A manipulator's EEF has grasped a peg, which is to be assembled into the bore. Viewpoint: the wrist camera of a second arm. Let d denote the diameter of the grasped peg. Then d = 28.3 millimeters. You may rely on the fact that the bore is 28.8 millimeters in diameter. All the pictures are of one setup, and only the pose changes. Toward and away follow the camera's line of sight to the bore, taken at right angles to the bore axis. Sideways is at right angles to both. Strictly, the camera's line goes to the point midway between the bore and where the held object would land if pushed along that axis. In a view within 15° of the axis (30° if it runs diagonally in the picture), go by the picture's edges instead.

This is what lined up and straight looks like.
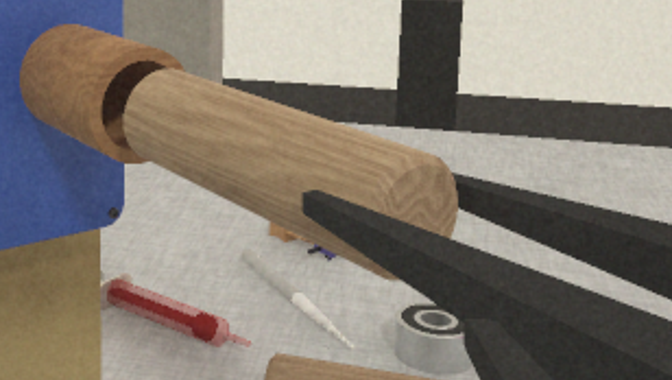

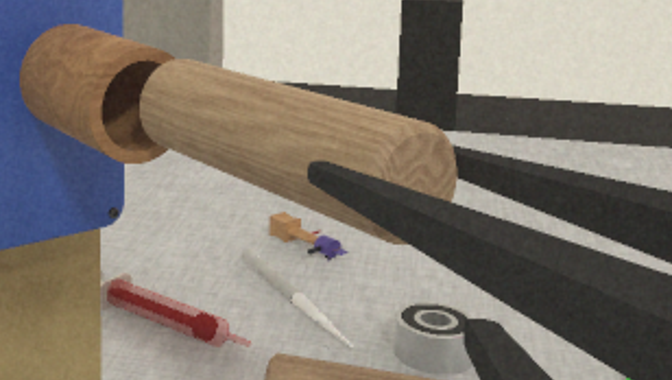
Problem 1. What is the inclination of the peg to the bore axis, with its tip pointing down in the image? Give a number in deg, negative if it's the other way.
1.1

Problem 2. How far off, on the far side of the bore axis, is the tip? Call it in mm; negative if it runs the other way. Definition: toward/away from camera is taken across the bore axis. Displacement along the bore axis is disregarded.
9.5

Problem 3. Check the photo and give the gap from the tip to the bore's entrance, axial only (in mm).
2.4

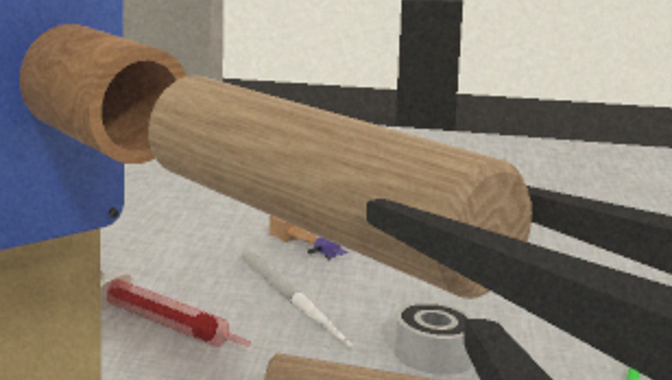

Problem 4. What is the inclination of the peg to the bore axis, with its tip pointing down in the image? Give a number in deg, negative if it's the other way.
1.8

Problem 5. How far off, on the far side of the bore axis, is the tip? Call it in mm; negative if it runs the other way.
-3.2

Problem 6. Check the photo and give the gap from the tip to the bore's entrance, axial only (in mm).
28.6

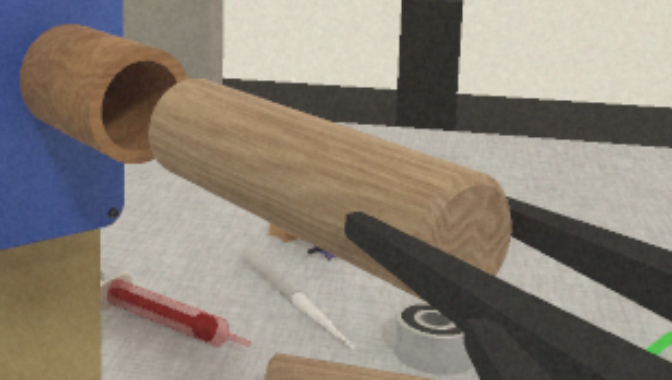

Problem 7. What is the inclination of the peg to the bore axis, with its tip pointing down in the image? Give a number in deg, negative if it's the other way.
-0.2

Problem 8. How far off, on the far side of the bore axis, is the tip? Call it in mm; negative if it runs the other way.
-0.1

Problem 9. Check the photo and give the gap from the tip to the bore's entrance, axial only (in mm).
25.3
